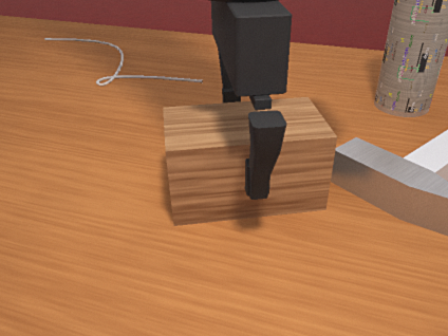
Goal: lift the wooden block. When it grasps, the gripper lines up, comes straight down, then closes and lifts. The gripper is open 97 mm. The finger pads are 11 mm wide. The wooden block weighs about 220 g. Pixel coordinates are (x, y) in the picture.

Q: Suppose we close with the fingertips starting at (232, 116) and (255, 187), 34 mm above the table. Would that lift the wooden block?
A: Yes.
